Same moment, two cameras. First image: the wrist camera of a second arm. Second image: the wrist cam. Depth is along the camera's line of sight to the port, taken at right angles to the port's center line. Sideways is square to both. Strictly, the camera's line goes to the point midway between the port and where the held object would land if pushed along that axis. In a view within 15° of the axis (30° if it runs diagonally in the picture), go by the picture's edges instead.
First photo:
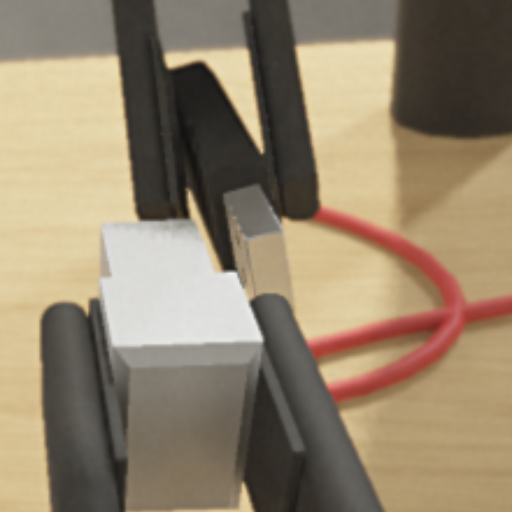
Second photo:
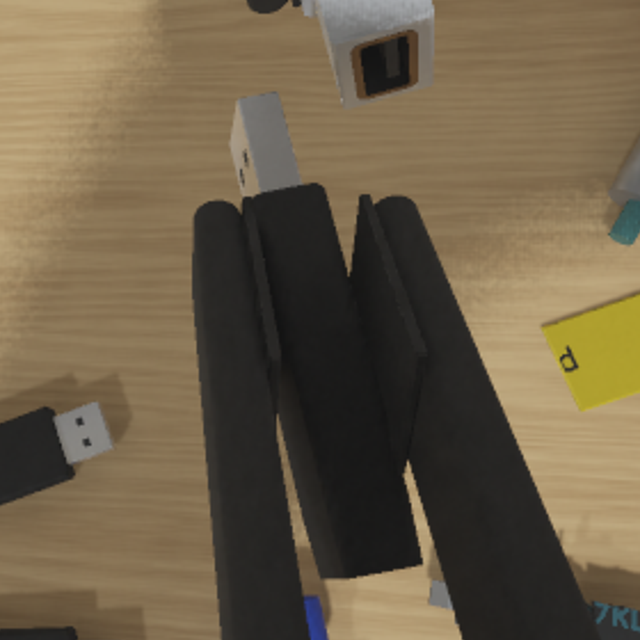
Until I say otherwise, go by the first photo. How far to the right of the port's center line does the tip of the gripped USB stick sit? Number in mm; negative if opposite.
14.1
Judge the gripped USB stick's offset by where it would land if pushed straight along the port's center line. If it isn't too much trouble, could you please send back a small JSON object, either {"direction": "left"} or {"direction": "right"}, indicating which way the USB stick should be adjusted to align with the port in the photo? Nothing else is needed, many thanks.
{"direction": "left"}
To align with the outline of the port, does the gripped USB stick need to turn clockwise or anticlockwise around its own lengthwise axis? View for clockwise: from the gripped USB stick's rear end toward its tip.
Anticlockwise
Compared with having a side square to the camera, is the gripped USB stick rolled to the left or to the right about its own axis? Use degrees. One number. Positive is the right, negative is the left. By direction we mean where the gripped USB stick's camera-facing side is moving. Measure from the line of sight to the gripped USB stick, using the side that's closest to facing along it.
13
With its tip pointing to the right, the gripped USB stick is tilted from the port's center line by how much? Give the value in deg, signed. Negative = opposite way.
1
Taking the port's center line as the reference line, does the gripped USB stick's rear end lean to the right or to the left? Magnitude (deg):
Left, 1°
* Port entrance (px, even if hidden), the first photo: [143, 287]
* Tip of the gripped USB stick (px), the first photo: [271, 277]
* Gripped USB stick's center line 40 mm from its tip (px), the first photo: [204, 138]
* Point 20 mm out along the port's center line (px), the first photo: [123, 207]
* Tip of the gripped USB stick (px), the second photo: [252, 118]
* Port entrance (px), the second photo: [385, 66]
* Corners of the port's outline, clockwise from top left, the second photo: [359, 48], [408, 34], [409, 83], [365, 96]
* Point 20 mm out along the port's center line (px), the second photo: [435, 238]
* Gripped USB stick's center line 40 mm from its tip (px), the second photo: [343, 476]
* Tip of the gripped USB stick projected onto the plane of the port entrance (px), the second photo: [249, 106]
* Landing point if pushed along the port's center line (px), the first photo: [274, 284]
